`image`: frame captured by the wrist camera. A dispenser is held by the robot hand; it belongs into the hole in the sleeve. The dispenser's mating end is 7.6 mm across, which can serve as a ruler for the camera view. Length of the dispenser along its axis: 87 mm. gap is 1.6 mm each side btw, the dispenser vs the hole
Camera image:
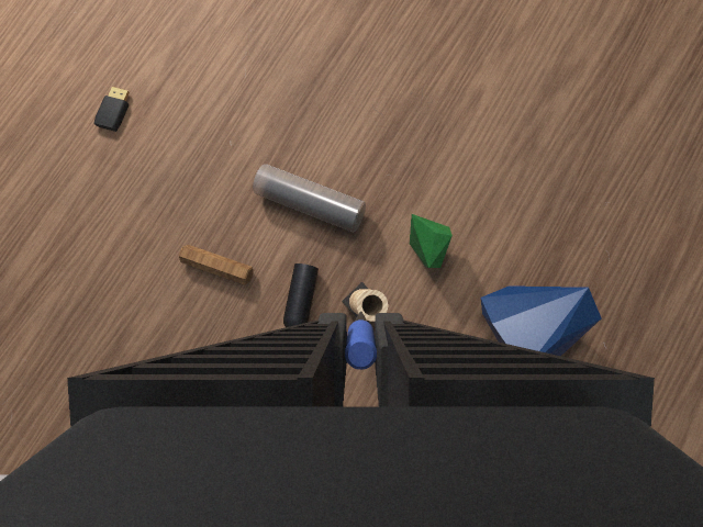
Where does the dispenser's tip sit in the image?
[361, 313]
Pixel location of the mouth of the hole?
[372, 305]
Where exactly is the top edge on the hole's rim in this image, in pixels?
[372, 294]
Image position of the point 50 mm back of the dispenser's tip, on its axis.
[360, 331]
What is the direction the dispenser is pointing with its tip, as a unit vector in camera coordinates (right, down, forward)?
[0.00, -0.03, 1.00]
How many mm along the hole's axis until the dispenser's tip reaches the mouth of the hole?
Unclear from nearly end-on: roughly 10 to 37 mm. A side view would help.
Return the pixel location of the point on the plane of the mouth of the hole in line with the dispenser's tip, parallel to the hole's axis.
[355, 310]
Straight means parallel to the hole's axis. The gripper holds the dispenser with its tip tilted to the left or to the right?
The tip is tilted to the right.
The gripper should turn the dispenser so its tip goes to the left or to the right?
So the tip goes to the left.
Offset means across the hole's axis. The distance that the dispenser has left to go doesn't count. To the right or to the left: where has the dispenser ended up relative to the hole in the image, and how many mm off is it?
To the left, 8 mm
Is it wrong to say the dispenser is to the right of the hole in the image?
Yes
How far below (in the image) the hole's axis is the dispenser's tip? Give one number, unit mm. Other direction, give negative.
2
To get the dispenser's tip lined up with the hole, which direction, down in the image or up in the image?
Up
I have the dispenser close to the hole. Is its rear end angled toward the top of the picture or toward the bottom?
Bottom
